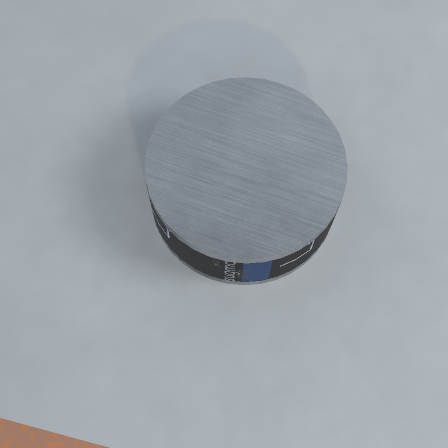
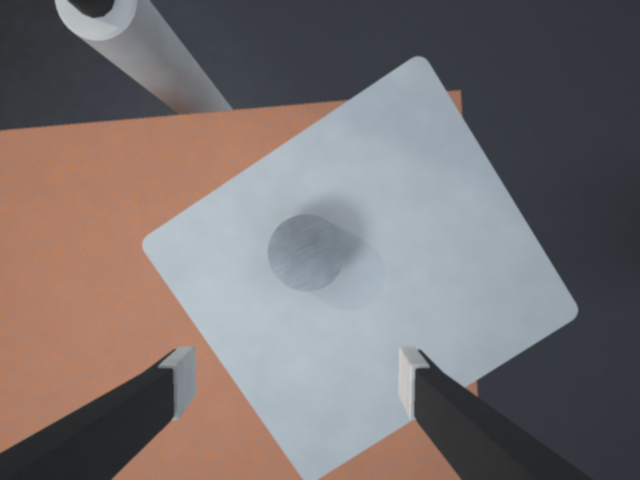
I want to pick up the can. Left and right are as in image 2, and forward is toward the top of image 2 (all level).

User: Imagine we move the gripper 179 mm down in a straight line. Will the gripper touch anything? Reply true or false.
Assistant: false
